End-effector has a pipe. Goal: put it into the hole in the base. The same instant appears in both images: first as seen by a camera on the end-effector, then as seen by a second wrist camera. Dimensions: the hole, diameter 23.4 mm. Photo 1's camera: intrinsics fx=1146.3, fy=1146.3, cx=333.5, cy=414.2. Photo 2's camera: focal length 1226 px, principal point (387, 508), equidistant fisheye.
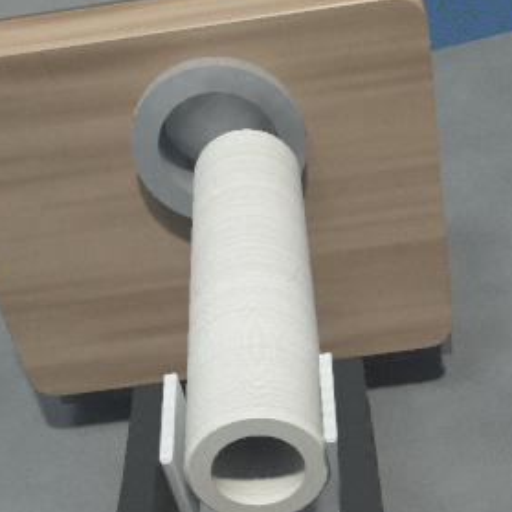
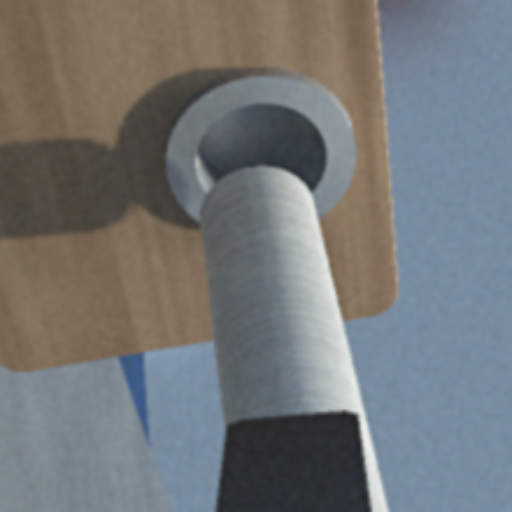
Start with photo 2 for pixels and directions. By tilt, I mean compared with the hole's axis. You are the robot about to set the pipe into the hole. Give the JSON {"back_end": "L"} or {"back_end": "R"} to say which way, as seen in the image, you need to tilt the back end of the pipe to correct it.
{"back_end": "L"}

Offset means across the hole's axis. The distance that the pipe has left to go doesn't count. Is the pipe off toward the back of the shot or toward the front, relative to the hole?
Toward the back

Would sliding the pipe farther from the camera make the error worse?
Yes

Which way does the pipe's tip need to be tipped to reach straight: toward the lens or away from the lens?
Away from the lens, by 2°.

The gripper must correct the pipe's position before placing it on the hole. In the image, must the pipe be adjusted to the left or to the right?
To the right

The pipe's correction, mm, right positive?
2.1 mm
